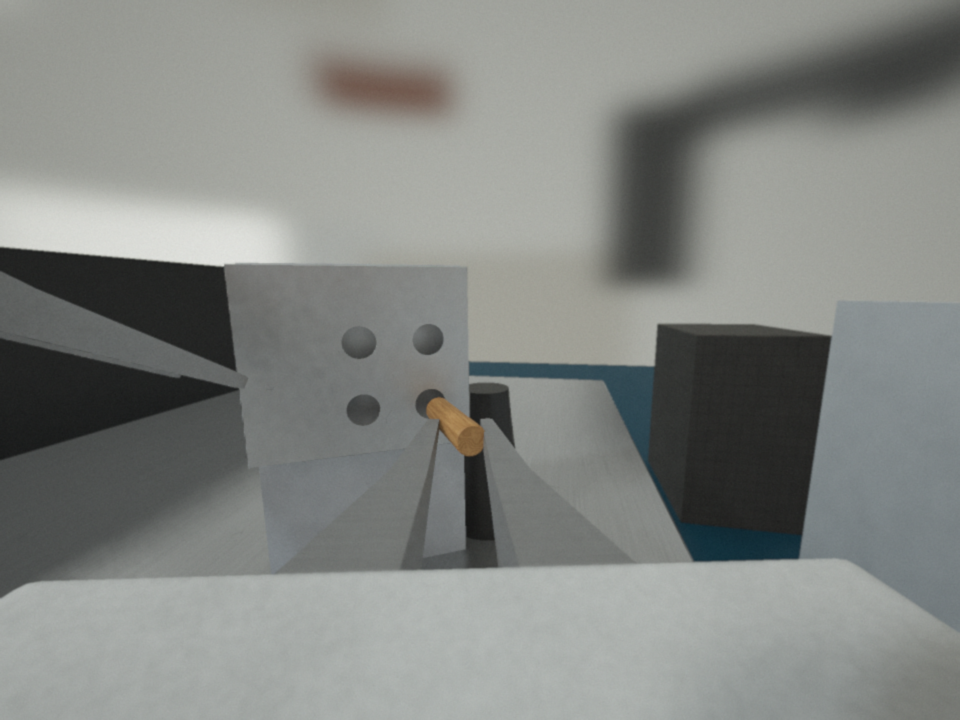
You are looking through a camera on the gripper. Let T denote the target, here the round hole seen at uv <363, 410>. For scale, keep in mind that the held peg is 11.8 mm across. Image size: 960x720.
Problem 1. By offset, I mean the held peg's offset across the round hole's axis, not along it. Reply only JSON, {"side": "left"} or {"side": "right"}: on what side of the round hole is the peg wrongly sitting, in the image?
{"side": "right"}

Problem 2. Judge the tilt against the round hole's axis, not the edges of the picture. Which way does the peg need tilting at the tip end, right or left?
Right

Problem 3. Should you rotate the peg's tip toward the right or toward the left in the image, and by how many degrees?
Toward the right, 4°

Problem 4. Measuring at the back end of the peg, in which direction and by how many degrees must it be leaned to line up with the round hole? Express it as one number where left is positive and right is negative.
+4°

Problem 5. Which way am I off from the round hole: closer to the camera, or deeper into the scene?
Deeper into the scene.

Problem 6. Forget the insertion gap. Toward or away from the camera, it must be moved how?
Toward the camera

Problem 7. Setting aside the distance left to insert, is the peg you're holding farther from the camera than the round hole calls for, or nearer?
Farther

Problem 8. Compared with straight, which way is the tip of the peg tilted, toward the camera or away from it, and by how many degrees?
Away from the camera, 2°

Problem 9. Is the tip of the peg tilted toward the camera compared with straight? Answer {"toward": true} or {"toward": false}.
{"toward": false}

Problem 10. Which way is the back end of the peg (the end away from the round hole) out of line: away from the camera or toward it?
Toward it
